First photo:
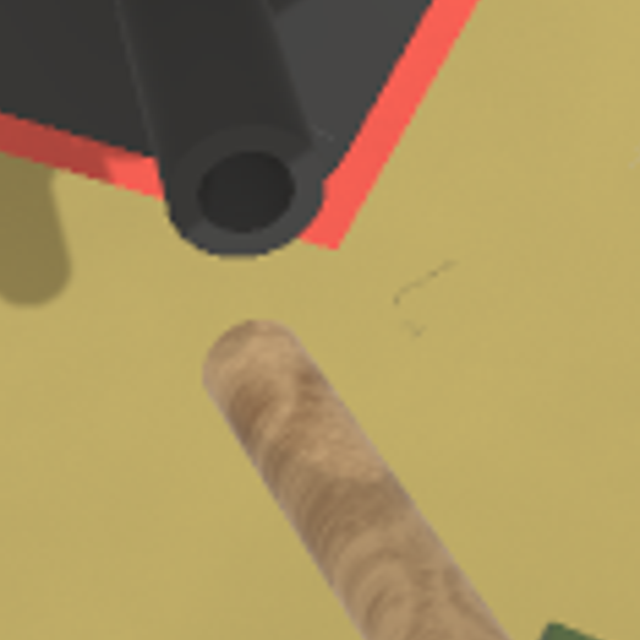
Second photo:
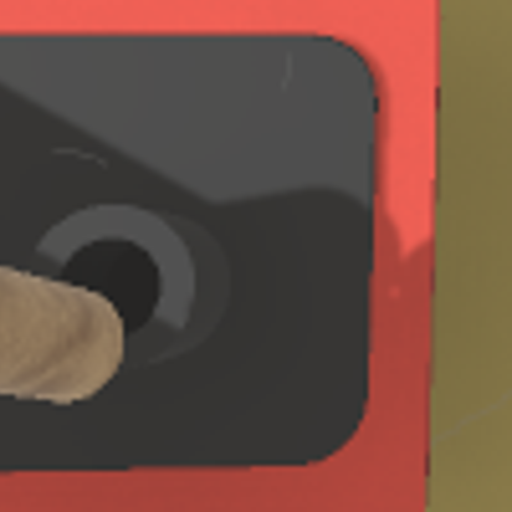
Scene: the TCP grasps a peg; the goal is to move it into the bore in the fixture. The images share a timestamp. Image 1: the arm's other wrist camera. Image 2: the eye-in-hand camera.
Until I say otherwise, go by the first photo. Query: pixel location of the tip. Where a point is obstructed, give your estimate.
(249, 360)
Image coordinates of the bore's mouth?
(246, 192)
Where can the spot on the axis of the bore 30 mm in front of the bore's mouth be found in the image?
(312, 419)
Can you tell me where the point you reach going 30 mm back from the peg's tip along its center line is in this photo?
(393, 576)
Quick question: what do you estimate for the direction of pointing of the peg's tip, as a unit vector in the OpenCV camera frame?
[-0.41, -0.40, 0.82]
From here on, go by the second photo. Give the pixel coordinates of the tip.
(71, 345)
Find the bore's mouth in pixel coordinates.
(109, 288)
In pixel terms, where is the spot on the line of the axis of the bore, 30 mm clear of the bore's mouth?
(55, 291)
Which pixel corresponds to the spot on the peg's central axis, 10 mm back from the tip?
(24, 335)
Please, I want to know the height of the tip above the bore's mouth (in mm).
23.9 mm
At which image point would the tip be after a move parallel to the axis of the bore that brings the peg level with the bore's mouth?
(112, 337)
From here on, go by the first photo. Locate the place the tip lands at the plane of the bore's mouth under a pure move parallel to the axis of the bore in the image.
(202, 184)
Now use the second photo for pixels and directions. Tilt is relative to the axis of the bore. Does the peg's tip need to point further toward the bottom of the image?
No
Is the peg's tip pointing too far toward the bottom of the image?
Yes
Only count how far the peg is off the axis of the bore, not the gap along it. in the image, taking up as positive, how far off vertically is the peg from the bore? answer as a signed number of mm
-3.8 mm
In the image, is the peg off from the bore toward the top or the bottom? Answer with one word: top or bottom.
bottom
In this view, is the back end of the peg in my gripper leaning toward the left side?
Yes
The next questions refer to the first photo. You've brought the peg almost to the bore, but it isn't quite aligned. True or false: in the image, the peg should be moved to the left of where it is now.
False
